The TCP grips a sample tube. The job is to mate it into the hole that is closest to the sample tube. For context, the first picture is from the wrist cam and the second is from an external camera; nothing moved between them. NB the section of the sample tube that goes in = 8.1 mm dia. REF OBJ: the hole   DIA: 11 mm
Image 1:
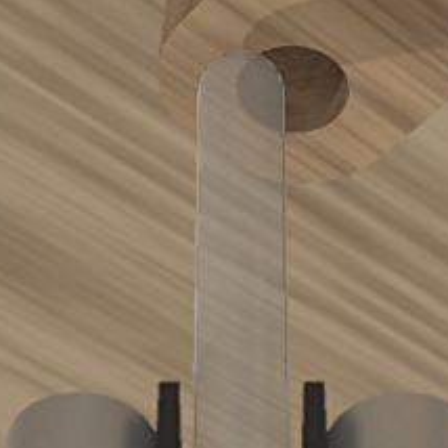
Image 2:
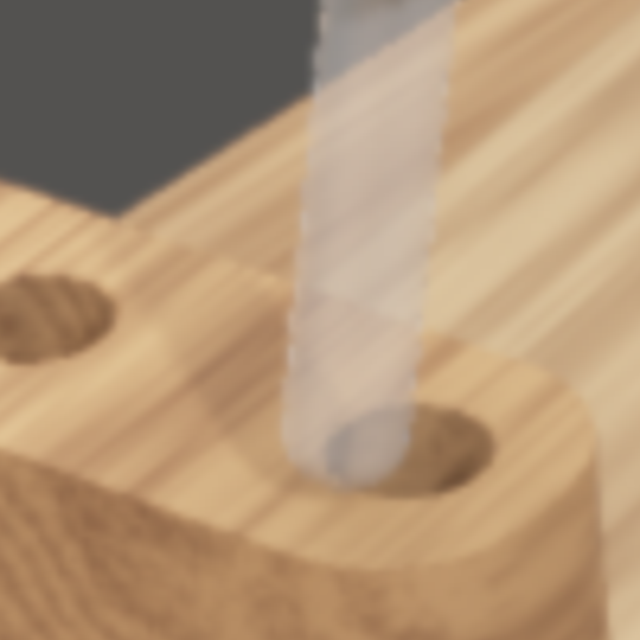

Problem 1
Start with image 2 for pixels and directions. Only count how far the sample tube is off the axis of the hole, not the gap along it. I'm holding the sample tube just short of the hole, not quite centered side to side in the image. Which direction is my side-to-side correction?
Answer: Rightward.

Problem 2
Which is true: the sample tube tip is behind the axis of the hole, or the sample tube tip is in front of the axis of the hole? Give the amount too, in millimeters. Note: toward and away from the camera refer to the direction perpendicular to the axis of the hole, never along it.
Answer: 5.0 mm in front

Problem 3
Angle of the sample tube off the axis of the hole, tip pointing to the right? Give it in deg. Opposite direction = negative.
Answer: -9

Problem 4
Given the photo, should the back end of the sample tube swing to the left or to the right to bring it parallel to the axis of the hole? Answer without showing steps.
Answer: Left

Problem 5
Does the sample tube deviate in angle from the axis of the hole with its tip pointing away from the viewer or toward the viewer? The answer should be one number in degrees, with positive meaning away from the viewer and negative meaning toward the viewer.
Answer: -4

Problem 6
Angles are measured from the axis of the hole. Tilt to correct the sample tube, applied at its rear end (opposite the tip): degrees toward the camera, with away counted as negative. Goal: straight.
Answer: 4°
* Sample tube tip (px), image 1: (241,61)
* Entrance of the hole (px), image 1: (293,92)
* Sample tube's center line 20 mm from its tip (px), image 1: (241,231)
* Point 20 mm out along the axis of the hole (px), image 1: (282,235)
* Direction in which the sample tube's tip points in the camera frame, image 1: [0.00, -0.86, 0.50]
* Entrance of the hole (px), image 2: (410,448)
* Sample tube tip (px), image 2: (340,480)
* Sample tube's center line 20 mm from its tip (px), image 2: (368,204)
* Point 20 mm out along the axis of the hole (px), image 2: (388,185)
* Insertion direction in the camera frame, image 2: [0.02, 0.80, 0.60]
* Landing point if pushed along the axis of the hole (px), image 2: (342,498)
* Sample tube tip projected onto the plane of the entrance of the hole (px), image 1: (242,52)
